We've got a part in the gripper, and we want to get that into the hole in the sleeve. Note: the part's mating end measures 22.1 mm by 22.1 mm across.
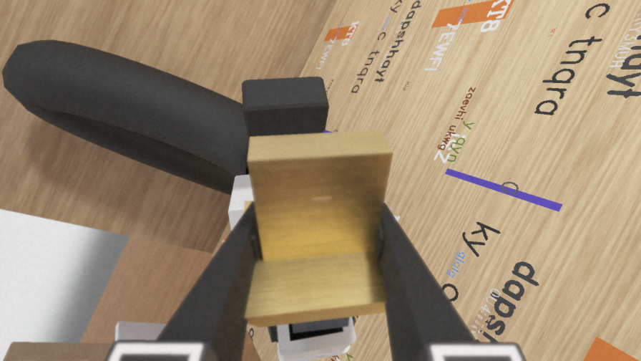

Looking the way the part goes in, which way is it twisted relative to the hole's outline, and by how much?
Clockwise, 3.3°

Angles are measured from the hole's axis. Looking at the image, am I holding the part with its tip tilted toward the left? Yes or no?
No

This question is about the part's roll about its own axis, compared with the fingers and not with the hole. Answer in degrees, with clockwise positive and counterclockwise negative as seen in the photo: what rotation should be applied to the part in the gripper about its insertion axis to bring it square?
+7.1°

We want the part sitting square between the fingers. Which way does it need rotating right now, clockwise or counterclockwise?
It needs rotating clockwise, by 7.1°.

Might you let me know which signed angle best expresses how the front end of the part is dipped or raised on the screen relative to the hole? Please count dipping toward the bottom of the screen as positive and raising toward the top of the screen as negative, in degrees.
+17.4°

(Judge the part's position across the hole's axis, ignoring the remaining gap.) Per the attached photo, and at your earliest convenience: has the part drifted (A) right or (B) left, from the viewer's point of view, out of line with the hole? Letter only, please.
A
